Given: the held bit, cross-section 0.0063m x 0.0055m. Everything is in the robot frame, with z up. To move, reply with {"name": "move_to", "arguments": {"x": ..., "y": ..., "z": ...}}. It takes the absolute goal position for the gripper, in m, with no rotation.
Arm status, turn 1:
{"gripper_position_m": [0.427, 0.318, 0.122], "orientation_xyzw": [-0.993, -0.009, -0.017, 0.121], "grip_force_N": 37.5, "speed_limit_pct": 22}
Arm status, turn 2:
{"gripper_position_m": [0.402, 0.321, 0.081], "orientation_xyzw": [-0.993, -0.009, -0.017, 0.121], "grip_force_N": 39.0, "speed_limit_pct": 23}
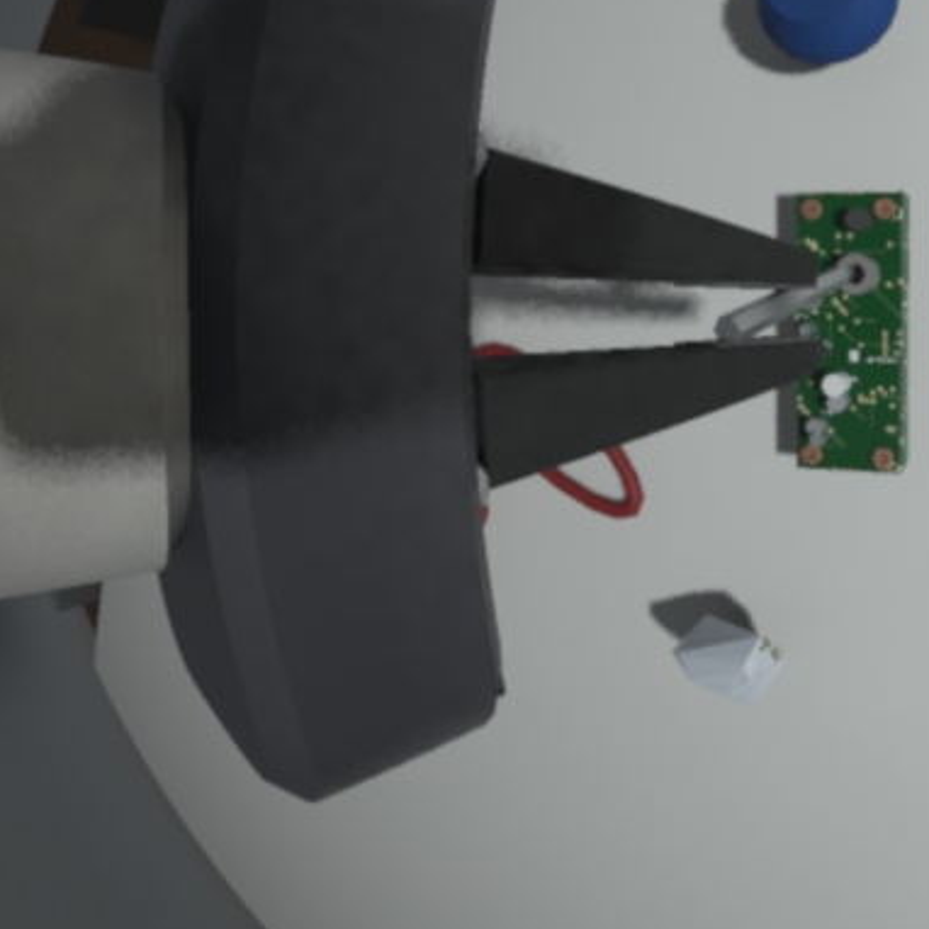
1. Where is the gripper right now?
[0.402, 0.321, 0.081]
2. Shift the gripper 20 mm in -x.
{"name": "move_to", "arguments": {"x": 0.382, "y": 0.321, "z": 0.081}}
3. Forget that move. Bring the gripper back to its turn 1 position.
{"name": "move_to", "arguments": {"x": 0.427, "y": 0.318, "z": 0.122}}
